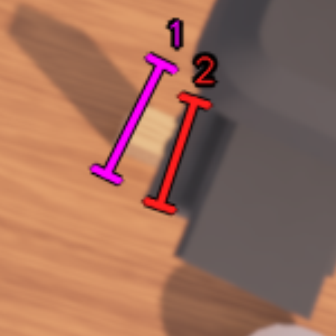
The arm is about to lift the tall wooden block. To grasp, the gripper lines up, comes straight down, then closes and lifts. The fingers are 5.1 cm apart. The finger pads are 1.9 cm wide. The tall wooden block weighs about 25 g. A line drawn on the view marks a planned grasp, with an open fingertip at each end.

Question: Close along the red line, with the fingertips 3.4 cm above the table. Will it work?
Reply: Yes
